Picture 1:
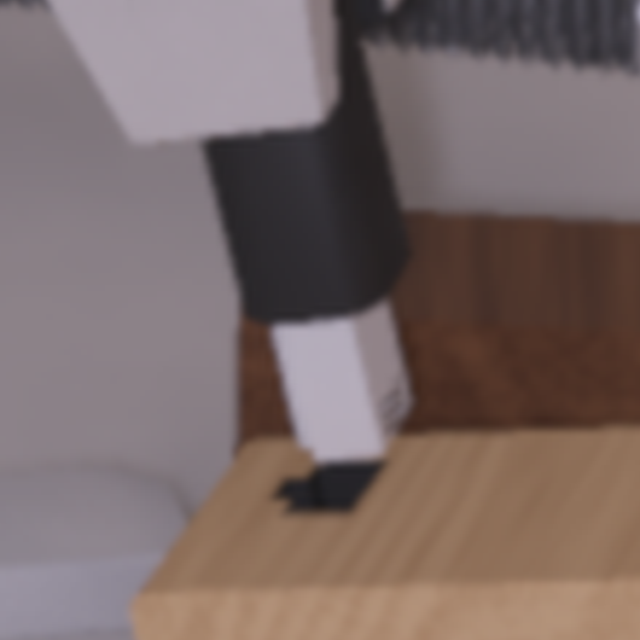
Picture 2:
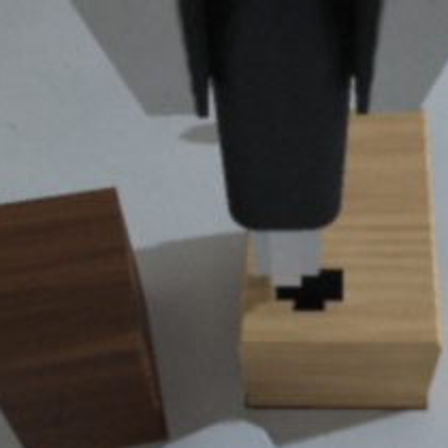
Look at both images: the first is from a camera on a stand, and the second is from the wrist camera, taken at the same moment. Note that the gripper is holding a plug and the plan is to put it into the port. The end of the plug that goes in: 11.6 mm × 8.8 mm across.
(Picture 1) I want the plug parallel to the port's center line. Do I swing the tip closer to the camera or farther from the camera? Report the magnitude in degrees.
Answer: 1° closer
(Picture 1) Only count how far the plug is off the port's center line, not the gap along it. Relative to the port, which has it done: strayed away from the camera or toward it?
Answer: away
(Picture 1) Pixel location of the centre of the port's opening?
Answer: (334, 487)
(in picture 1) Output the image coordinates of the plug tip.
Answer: (363, 433)
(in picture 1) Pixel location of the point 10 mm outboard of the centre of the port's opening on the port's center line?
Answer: (316, 389)
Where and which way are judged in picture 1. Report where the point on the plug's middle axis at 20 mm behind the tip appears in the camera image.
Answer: (317, 239)
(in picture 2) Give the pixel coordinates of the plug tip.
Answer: (285, 260)
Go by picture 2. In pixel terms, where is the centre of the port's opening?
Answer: (309, 284)
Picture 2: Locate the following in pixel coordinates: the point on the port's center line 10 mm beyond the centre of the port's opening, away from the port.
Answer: (308, 244)
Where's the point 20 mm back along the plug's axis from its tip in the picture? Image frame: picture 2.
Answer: (283, 169)
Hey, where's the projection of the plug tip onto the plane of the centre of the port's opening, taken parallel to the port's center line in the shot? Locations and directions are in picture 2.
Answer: (286, 274)
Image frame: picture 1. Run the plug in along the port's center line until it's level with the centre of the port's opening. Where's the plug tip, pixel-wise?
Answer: (370, 468)
